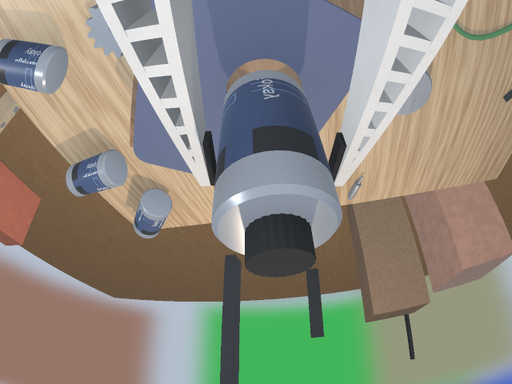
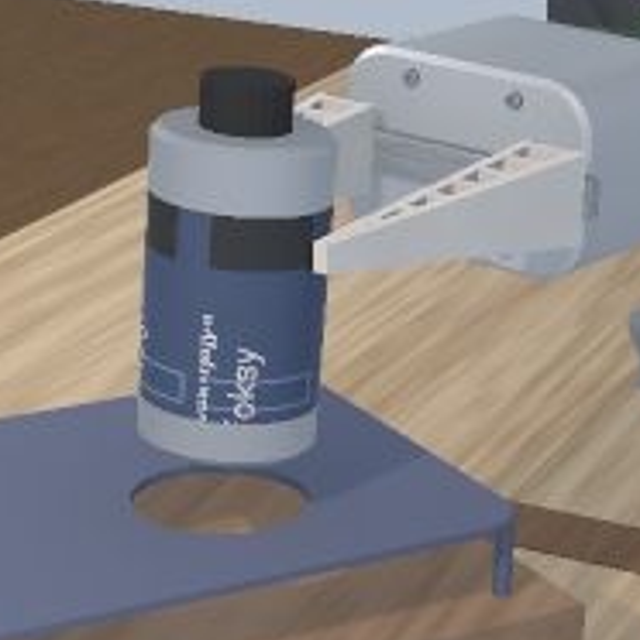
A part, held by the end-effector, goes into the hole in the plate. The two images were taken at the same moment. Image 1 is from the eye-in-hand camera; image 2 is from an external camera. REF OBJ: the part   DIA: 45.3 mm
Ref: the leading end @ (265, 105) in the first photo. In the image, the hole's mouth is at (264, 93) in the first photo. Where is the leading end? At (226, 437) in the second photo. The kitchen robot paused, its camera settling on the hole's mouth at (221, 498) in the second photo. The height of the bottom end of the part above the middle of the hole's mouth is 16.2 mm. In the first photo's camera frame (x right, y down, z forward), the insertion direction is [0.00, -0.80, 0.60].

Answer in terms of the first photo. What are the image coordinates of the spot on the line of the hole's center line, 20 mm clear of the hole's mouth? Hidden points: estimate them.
(265, 112)
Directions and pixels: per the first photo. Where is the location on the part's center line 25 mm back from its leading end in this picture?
(268, 132)
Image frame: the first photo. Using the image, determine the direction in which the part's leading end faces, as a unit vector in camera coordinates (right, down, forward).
[-0.03, -0.77, 0.64]
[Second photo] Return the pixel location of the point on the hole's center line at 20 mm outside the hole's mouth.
(221, 425)
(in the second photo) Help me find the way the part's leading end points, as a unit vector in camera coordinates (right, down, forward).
[-0.10, 0.89, 0.44]
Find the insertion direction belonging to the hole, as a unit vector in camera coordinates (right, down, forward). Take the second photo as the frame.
[-0.04, 0.88, 0.47]
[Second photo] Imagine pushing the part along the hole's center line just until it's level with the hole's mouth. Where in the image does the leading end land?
(225, 495)
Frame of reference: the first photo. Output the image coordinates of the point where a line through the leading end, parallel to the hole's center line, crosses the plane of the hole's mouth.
(264, 90)
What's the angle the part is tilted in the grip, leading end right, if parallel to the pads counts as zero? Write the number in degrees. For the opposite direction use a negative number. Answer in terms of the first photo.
-2
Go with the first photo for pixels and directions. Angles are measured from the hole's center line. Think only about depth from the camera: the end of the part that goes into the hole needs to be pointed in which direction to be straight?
Toward the camera
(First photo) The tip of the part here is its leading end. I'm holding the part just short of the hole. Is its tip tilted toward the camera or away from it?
Away from the camera.
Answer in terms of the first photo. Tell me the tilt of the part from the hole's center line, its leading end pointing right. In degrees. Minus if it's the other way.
-2
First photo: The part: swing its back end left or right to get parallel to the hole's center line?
left
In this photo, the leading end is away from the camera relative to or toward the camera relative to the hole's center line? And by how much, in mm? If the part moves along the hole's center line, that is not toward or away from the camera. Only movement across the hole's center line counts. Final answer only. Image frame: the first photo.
2 mm toward
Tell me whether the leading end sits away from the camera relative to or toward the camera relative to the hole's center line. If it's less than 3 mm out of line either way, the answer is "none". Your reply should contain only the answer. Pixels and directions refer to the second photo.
none
